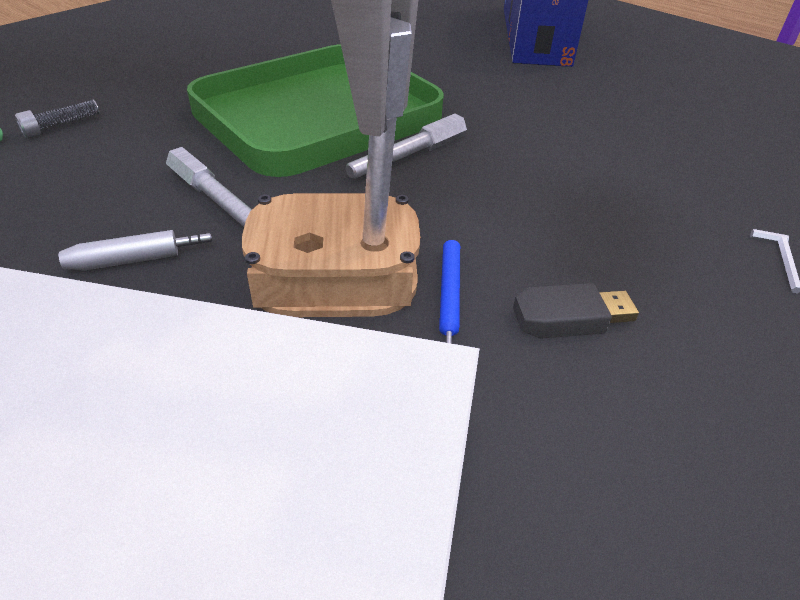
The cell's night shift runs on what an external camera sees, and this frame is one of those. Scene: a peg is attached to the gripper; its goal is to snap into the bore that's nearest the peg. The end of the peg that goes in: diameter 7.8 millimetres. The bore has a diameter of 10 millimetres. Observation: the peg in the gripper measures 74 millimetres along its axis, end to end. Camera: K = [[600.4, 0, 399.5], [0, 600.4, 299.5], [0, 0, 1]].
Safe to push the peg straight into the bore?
No. Tilt the peg's top 4 degrees left and 2 degrees farther from the camera, pivoting on its tip. Move the peg 1.0 mm farther from the camera. Then push it straight in.
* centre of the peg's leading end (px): (373, 240)
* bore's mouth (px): (374, 242)
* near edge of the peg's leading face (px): (373, 245)
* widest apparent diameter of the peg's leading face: 17 px
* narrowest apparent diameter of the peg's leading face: 11 px
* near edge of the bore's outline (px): (374, 251)
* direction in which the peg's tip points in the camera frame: [-0.09, 0.70, 0.71]
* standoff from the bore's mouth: 1.8 mm
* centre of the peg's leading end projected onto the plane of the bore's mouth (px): (373, 244)
